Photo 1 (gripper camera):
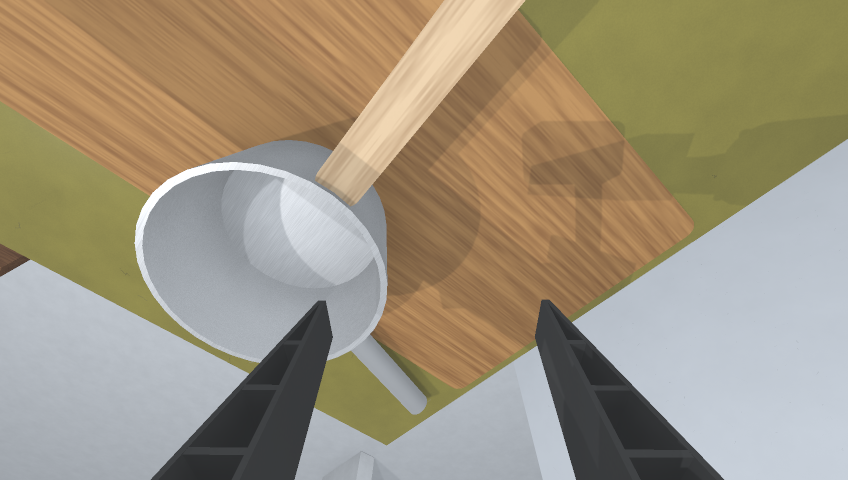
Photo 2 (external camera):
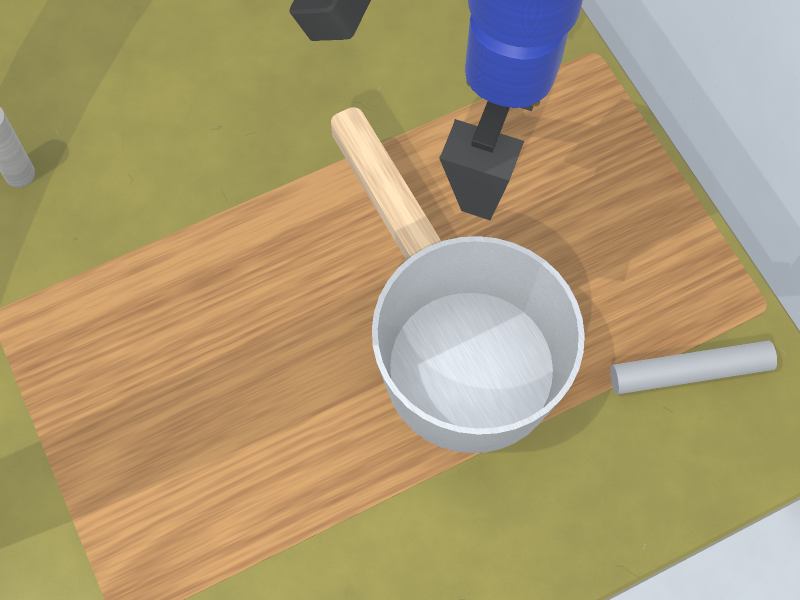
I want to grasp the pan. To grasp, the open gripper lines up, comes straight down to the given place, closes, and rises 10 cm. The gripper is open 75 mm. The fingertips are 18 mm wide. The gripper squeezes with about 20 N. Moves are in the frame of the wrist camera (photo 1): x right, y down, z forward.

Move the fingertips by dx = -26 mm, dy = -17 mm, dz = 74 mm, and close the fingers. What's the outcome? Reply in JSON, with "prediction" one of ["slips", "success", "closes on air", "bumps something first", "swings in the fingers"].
{"prediction": "success"}
